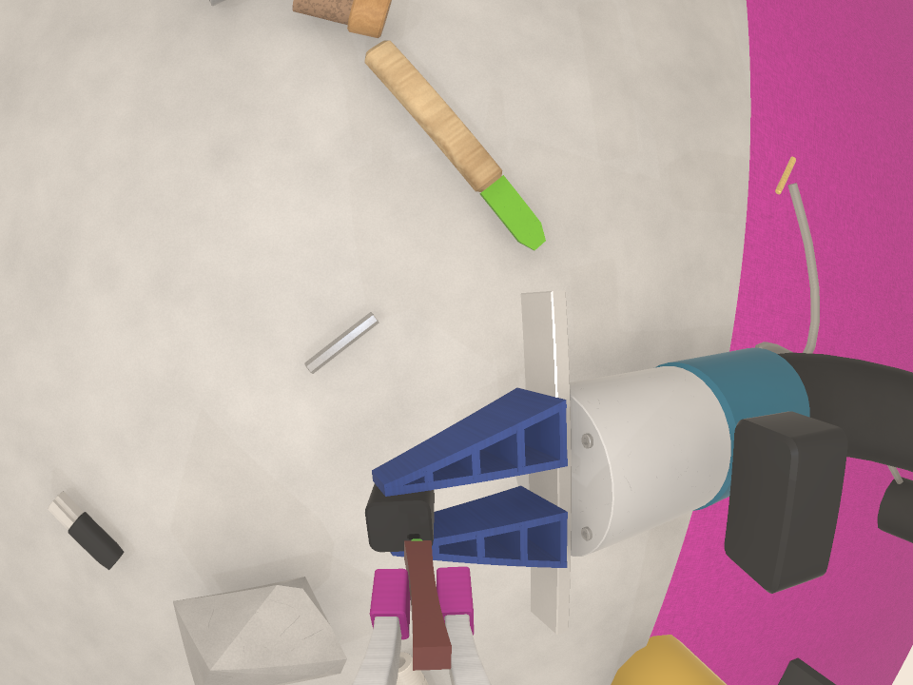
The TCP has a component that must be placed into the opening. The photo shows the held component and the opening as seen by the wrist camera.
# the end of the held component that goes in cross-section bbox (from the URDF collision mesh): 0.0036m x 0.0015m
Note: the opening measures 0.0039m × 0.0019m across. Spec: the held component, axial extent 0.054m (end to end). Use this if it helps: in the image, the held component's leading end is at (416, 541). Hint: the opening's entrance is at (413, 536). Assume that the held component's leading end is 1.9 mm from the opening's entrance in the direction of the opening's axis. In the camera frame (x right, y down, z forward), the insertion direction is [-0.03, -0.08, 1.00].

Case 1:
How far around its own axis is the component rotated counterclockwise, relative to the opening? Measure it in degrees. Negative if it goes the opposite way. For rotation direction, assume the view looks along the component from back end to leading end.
-5
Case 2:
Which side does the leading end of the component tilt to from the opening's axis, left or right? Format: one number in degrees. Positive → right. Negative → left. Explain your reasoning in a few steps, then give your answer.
Leading end at (416, 541)
50 mm back along its center line: (430, 646)
If it were straight, that would be at (407, 647)
The difference has a component of 23.0 px right
At about 4.94 px/mm, that's 23.0 / 4.94 = 4.7 mm
Its back end leans asin(4.7 / 50) = 5° that way, so its leading end points left
So: -5
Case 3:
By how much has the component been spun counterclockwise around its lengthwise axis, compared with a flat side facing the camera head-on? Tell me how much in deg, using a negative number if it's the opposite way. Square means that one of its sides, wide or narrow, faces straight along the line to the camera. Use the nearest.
-6
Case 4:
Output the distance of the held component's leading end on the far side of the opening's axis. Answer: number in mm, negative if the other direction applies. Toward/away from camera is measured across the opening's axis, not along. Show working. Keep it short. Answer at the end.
Leading end at (416, 541), opening at (413, 536)
Gap along the axis ≈ 1.9 mm
Pushed straight in, it lands at (416, 538)
Its miss has a component of 1.1 px to the far side
Scale that way ≈ 2.95 px/mm
Offset = 1.1 / 2.95 = 0.4 mm
So: +0.4
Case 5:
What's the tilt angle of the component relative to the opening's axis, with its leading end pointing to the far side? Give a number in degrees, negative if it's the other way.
+1
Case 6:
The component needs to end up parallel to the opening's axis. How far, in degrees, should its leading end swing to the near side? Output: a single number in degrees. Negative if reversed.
+1
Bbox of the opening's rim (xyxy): [407, 534, 420, 539]
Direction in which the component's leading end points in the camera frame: [-0.13, -0.07, 0.99]
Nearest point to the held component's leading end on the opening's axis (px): (413, 539)
